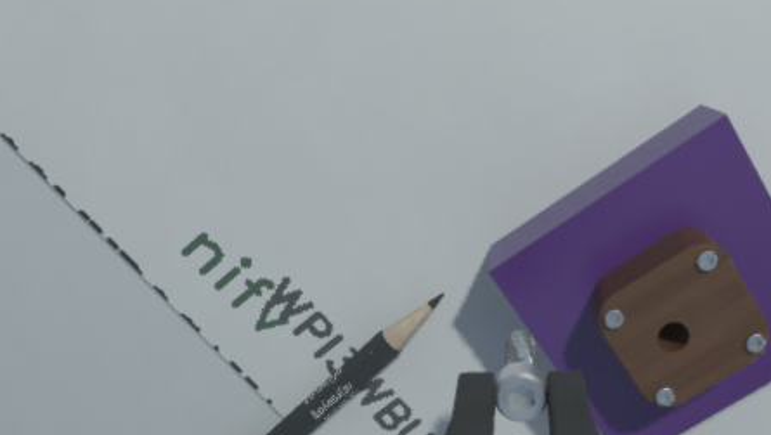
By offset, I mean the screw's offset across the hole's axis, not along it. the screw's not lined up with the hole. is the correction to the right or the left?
to the right

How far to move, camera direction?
12 mm away from the camera.

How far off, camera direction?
12 mm too close to the camera.
